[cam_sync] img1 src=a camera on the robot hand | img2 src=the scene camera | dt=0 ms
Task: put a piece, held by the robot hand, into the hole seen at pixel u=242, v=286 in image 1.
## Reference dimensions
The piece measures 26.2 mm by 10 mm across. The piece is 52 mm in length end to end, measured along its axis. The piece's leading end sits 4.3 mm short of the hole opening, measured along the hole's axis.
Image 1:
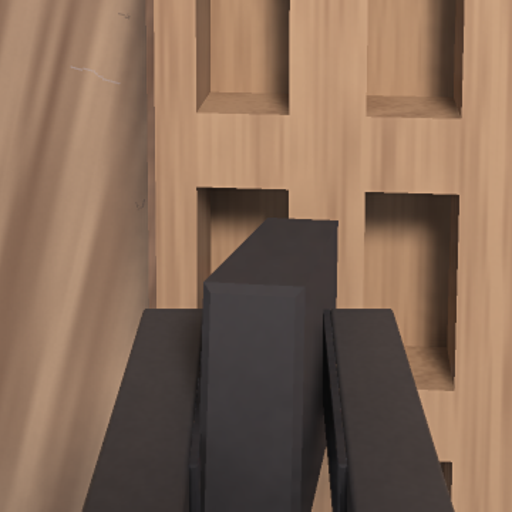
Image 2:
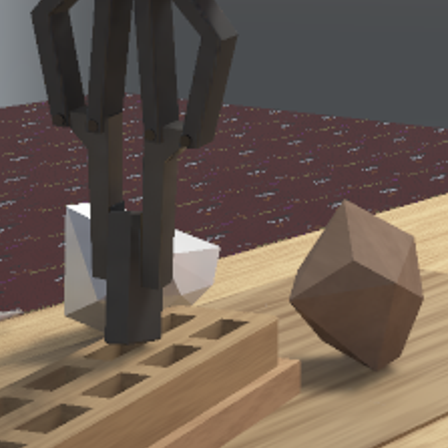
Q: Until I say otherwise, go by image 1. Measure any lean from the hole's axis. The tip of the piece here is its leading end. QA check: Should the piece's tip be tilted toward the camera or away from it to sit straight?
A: The tip should be tilted 10° toward the camera.

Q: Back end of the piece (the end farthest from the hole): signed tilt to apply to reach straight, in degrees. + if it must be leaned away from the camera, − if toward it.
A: 10°

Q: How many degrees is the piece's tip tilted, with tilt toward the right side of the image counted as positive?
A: 4°
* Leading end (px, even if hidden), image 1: (301, 311)
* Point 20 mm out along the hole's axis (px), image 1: (225, 344)
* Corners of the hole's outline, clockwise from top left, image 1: (196, 186), (288, 189), (287, 383), (197, 379)
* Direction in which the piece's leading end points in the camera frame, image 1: [0.13, 0.06, 0.99]
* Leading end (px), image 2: (133, 342)
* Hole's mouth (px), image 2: (116, 349)
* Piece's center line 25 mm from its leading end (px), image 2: (135, 278)
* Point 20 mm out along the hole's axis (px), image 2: (114, 300)
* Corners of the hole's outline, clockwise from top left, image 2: (80, 357), (120, 337), (149, 341), (110, 361)
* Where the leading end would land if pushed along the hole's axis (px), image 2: (133, 352)
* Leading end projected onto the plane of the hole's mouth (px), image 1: (303, 299)
